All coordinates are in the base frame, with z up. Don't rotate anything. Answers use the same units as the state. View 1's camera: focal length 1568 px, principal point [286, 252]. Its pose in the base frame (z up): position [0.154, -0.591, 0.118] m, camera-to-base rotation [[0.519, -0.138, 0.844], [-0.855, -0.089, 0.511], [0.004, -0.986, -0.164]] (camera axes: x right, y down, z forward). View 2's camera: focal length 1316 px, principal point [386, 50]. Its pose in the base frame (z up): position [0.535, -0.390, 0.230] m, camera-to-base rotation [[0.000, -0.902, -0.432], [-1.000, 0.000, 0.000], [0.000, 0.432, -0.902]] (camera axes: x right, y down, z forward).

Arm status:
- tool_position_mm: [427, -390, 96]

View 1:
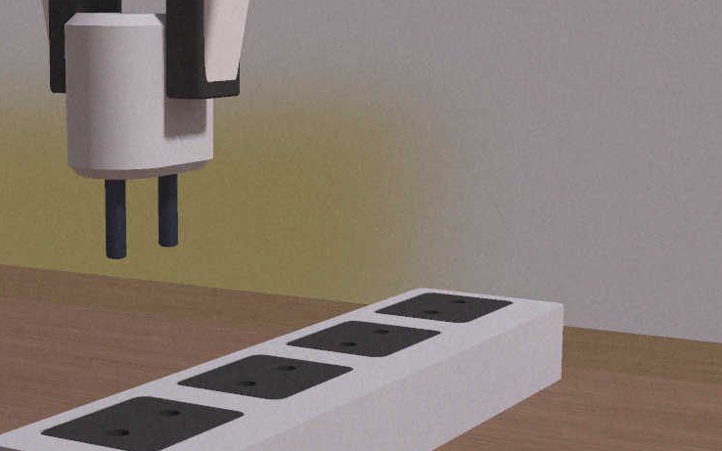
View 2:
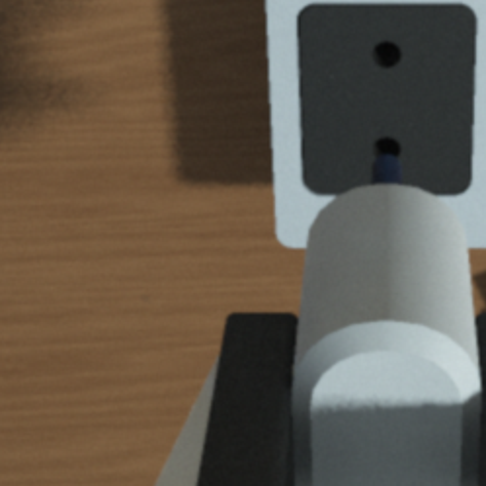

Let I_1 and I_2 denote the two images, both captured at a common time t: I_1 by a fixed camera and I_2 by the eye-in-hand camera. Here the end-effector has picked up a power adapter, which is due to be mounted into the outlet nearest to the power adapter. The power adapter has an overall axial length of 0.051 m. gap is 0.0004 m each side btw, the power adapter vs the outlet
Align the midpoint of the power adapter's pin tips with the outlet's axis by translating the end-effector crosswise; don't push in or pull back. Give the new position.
[427, -390, 96]
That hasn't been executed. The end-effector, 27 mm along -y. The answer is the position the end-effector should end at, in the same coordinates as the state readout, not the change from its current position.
[427, -417, 96]
